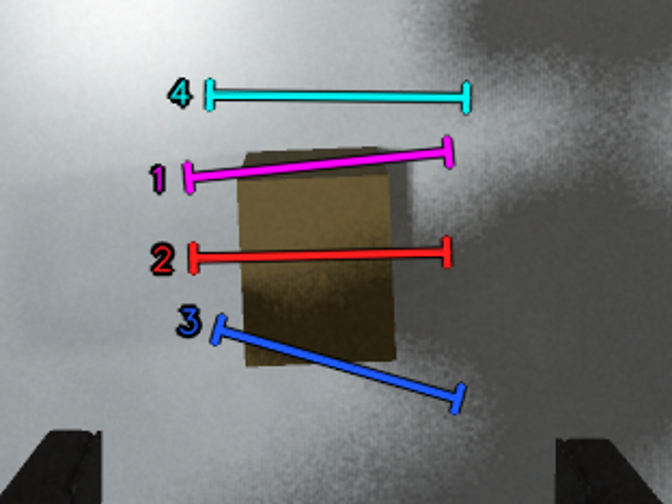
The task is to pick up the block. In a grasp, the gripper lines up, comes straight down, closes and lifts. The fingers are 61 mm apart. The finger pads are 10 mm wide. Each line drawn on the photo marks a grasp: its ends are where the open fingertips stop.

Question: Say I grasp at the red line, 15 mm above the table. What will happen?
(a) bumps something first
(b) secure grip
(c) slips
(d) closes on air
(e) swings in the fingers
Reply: b
